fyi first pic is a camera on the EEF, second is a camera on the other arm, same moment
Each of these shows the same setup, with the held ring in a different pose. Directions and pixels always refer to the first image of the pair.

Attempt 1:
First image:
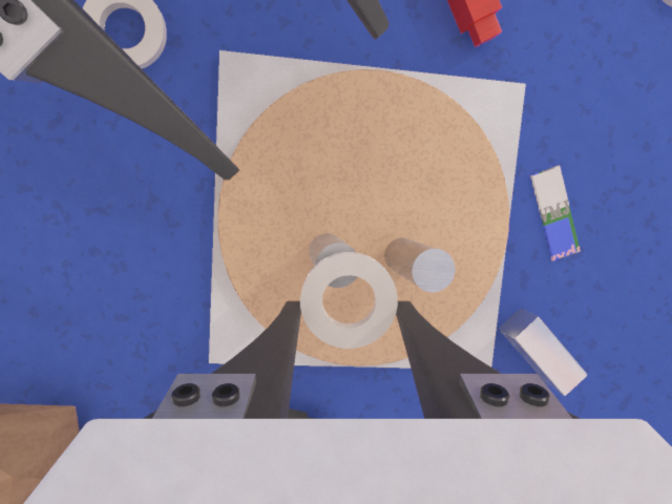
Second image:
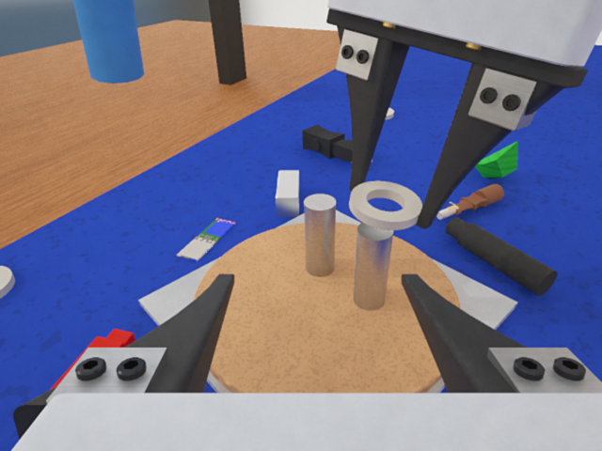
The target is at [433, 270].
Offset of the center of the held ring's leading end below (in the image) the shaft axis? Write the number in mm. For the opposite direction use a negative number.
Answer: 8.2
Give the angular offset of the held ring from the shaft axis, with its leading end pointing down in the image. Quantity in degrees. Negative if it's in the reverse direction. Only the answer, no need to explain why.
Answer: -1
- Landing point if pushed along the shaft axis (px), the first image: [346, 295]
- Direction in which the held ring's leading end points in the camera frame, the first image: [0.00, -0.14, 0.99]

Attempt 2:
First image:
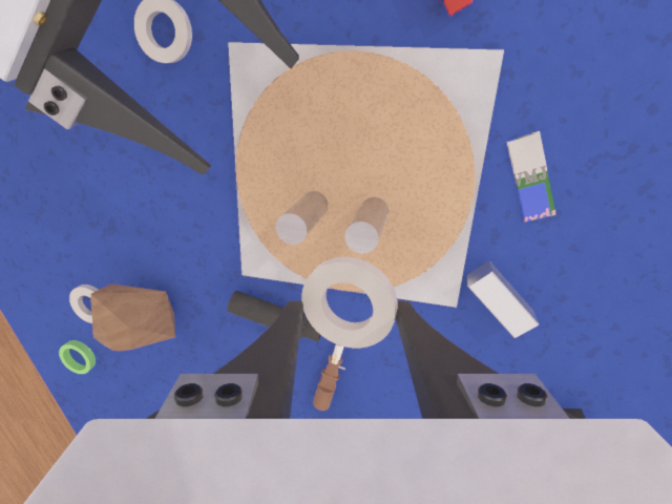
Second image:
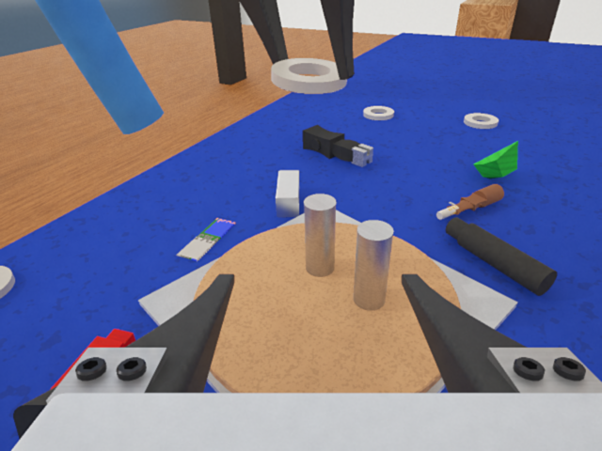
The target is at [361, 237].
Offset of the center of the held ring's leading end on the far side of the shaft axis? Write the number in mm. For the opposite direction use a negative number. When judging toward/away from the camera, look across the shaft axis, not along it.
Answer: -2.2
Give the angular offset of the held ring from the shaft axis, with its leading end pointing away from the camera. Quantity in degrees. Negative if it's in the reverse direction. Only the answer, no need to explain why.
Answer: -2
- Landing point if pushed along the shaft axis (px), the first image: [375, 239]
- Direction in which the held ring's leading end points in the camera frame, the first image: [0.32, -0.38, 0.86]

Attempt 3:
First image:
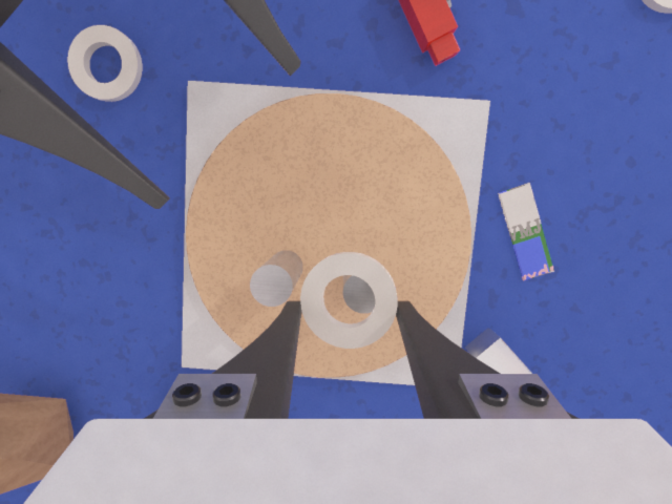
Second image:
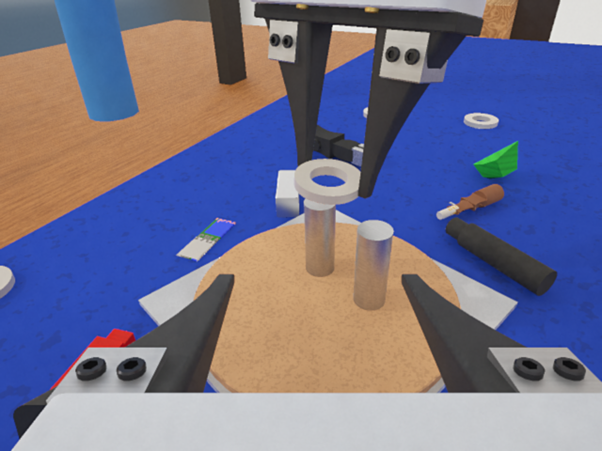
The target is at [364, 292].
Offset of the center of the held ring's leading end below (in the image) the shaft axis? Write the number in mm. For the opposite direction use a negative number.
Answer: -0.8
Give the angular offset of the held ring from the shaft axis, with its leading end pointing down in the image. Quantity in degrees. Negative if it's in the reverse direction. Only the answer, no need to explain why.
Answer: 1
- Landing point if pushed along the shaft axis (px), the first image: [348, 290]
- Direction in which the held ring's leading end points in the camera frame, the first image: [0.13, -0.13, 0.98]

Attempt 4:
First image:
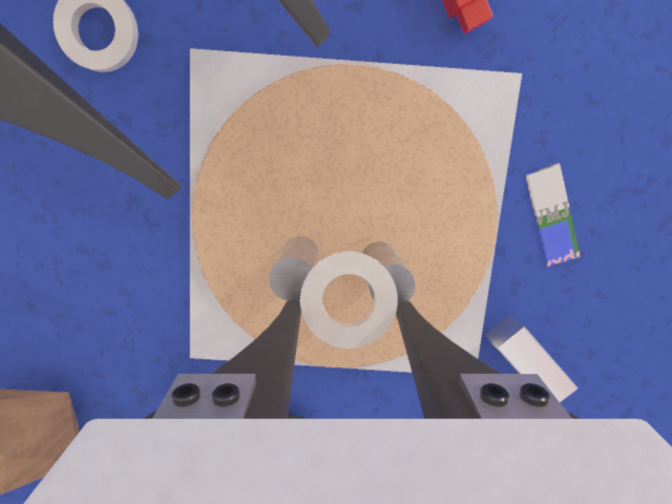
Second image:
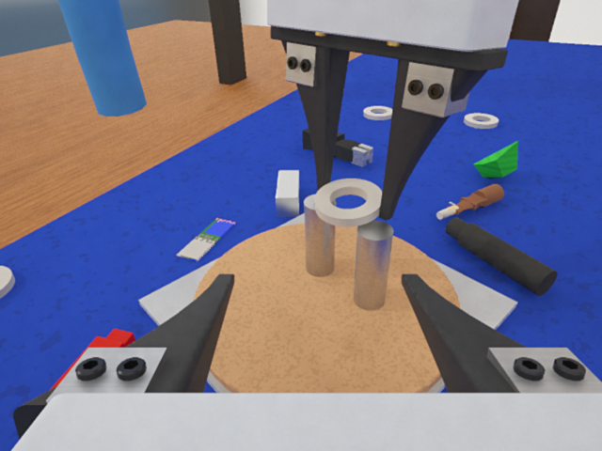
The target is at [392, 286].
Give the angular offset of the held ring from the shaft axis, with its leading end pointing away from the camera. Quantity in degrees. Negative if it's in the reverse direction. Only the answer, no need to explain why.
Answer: 7
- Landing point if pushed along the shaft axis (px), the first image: [348, 296]
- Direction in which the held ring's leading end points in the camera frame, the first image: [0.00, -0.08, 1.00]

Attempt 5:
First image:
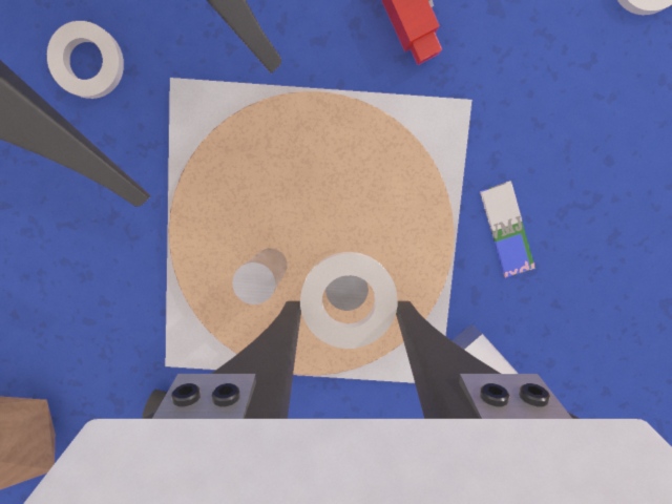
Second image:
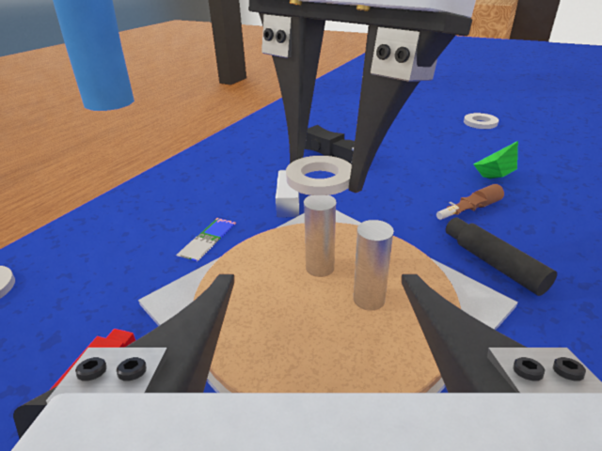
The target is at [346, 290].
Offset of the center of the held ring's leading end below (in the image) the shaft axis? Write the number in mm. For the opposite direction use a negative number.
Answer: 0.0
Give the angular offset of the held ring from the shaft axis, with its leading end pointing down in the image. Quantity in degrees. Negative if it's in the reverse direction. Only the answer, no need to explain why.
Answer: 0
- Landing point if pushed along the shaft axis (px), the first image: [346, 290]
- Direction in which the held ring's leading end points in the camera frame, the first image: [0.00, -0.14, 0.99]

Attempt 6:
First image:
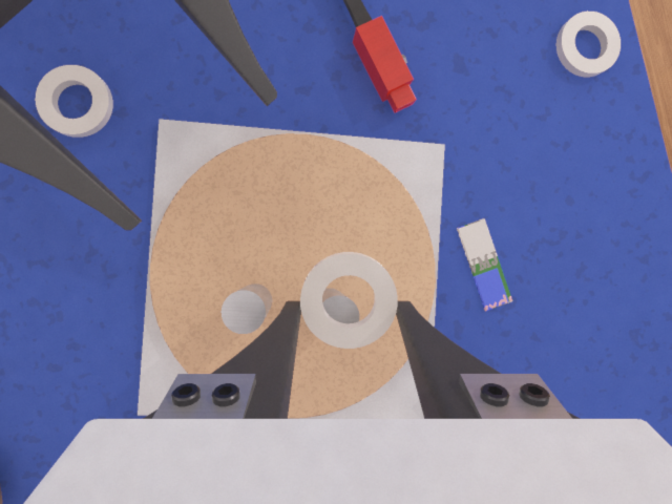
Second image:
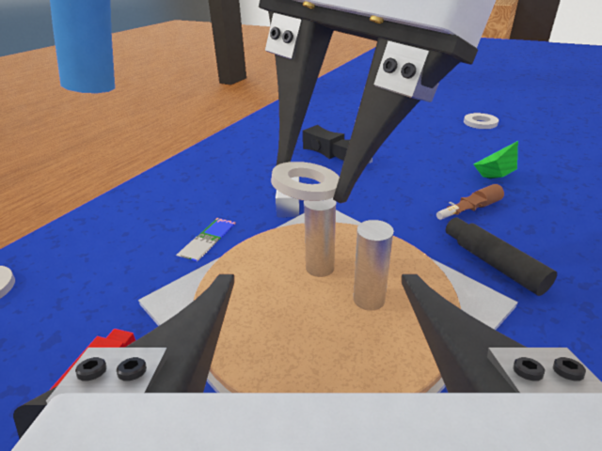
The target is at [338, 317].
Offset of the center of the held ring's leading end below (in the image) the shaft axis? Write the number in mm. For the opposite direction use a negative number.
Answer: -8.0
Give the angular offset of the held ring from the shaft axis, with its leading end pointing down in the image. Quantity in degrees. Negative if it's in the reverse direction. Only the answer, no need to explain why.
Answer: -9
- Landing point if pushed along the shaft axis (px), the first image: [344, 295]
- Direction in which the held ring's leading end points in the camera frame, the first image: [0.00, -0.14, 0.99]
